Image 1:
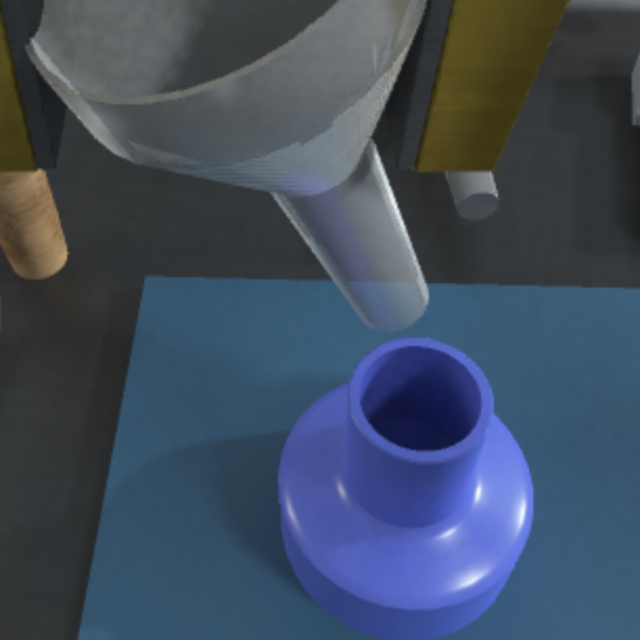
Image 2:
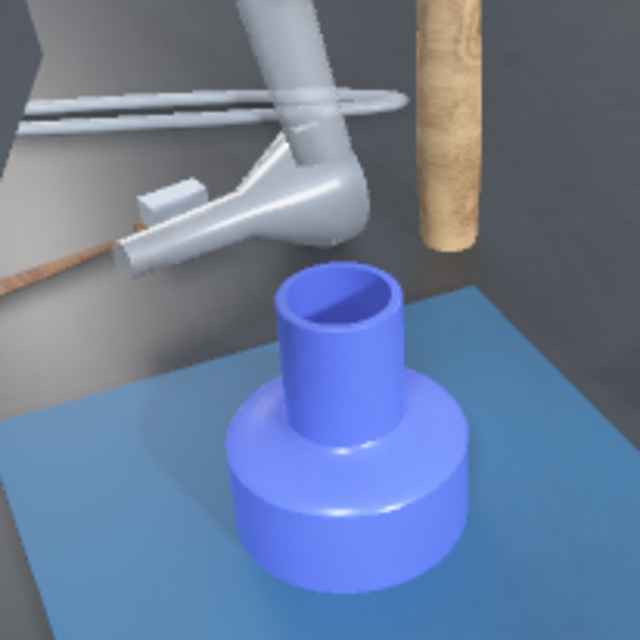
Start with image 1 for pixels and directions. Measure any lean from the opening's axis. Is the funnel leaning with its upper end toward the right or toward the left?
Its upper end is leaning toward the left.
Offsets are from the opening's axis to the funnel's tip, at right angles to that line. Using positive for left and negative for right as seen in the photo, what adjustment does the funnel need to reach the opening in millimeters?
-7 mm
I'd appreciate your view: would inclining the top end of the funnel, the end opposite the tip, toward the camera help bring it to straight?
No
